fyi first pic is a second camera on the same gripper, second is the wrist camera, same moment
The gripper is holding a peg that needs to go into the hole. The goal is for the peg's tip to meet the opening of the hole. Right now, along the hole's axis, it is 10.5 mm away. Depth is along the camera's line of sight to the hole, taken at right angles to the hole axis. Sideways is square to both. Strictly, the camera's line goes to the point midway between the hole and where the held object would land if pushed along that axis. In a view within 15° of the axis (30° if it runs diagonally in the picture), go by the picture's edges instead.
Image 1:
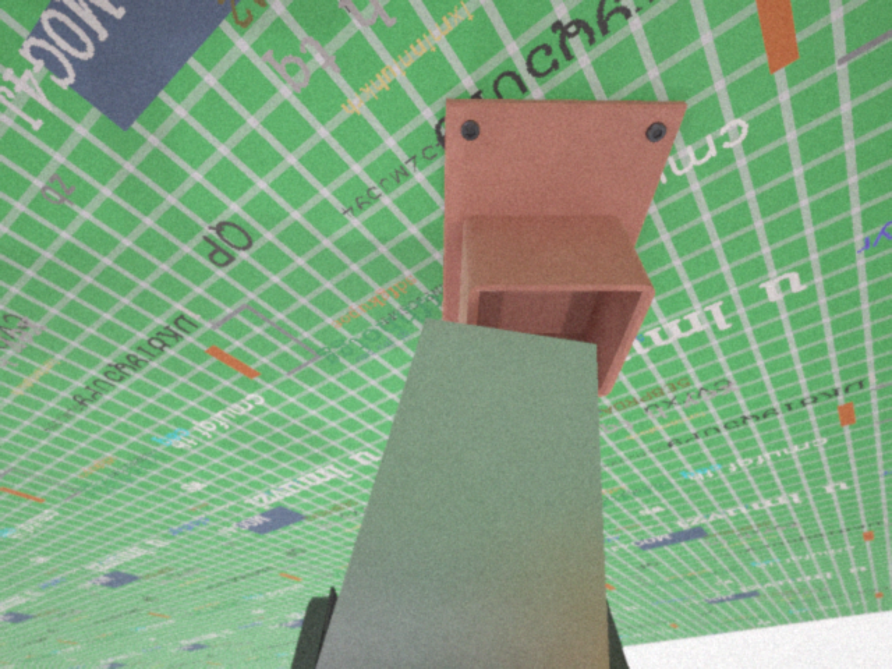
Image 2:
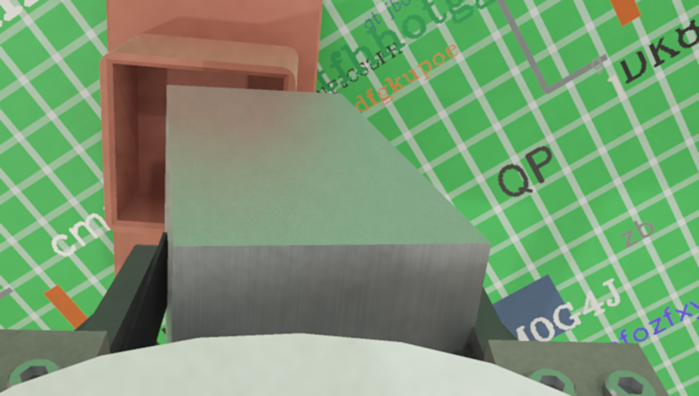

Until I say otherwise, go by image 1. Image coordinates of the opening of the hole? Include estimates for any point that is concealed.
(548, 348)
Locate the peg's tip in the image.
(499, 382)
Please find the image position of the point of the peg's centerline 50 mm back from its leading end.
(465, 623)
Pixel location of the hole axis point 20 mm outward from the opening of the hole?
(562, 416)
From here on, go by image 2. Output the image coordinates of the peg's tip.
(252, 171)
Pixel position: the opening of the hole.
(197, 152)
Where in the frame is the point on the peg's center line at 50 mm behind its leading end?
(292, 286)
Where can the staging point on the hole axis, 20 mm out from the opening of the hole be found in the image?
(181, 183)
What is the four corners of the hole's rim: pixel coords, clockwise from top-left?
(111, 64), (284, 78), (274, 232), (115, 222)
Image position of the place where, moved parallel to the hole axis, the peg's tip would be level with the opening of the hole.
(256, 156)
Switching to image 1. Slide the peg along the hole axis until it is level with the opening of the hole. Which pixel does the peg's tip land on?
(495, 349)
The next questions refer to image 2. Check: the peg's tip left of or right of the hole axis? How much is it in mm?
right, 12.5 mm
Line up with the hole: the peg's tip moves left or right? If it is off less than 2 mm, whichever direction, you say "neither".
left
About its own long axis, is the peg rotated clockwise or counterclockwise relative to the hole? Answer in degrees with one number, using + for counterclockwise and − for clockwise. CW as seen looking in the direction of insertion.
-1
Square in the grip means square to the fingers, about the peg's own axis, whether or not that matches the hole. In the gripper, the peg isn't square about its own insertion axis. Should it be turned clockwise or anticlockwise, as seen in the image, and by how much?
anticlockwise, 3°
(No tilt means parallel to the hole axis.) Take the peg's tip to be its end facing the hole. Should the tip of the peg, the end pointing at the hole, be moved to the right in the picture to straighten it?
Yes
